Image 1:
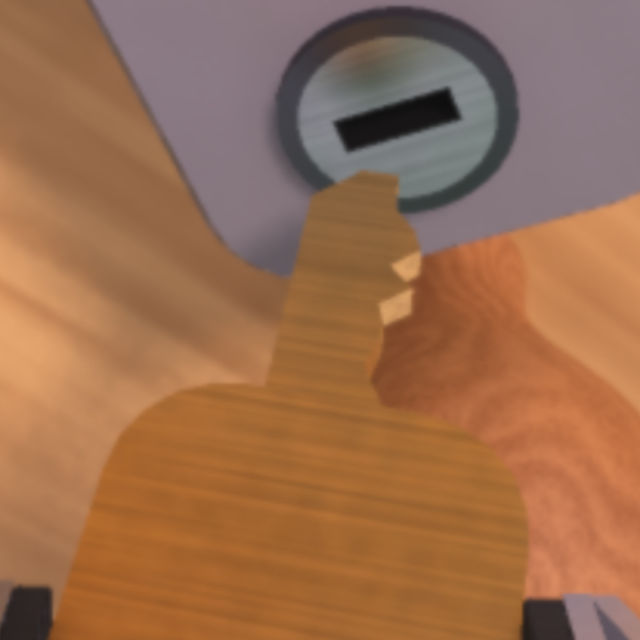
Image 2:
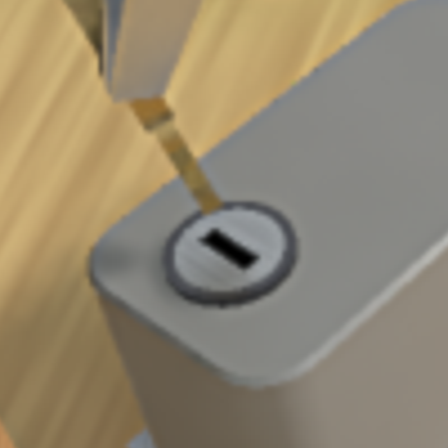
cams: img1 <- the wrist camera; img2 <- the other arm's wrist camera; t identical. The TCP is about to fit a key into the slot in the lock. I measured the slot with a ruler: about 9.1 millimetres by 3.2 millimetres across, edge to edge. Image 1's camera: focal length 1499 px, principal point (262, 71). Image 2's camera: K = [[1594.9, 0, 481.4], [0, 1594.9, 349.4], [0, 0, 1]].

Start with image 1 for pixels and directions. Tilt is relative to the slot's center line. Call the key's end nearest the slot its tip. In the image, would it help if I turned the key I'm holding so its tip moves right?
No

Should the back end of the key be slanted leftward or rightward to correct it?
It should be slanted rightward.

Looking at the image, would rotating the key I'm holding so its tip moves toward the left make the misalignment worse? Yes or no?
No

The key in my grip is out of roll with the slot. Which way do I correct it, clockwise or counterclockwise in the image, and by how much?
Counterclockwise, by 22°.

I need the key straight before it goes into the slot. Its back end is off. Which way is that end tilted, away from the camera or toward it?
Away from the camera.

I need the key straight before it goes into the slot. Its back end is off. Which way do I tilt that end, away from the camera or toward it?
Toward the camera.

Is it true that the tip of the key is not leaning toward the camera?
No

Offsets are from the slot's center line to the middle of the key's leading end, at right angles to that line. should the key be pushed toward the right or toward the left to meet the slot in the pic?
toward the right

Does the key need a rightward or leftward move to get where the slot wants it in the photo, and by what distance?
Rightward, 1.3 mm
